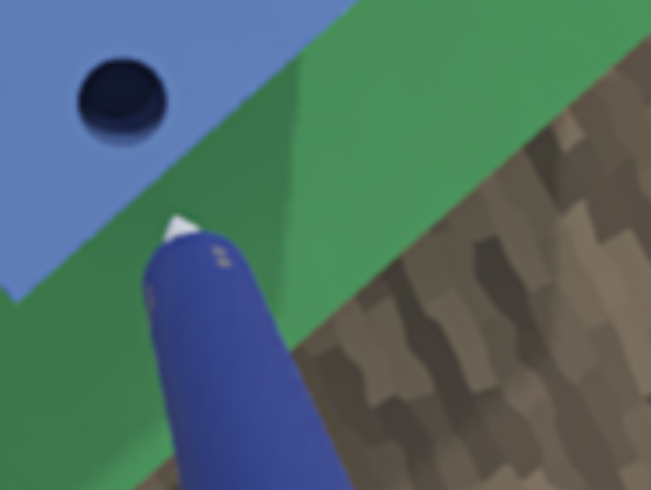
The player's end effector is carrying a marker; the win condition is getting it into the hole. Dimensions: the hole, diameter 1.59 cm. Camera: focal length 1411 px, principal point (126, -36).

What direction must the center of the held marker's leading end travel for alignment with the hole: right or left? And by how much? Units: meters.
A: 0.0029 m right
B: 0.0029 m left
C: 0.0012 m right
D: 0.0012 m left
B

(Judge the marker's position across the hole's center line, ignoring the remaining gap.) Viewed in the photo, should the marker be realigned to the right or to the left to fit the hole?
Left

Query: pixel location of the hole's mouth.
(122, 102)

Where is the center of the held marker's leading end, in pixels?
(176, 222)

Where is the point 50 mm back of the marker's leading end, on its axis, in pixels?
(228, 380)

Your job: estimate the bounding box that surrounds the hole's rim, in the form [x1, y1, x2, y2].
[76, 57, 167, 147]

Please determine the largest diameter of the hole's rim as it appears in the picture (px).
91 px

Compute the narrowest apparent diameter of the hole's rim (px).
89 px

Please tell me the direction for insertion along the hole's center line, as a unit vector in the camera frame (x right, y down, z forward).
[-0.05, -0.08, 1.00]

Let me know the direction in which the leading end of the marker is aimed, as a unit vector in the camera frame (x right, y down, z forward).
[-0.05, -0.08, 1.00]

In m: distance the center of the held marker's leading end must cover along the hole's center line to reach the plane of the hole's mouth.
Hard to tell from nearly end-on: probably 0.0640 to 0.0900 m. A side view would help.

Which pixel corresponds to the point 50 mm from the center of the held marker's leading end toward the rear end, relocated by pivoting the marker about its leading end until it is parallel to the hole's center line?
(227, 380)

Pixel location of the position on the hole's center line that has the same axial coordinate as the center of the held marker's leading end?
(152, 221)

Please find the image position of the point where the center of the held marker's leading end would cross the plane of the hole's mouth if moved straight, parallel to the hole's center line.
(139, 102)

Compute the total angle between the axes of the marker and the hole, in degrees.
0°
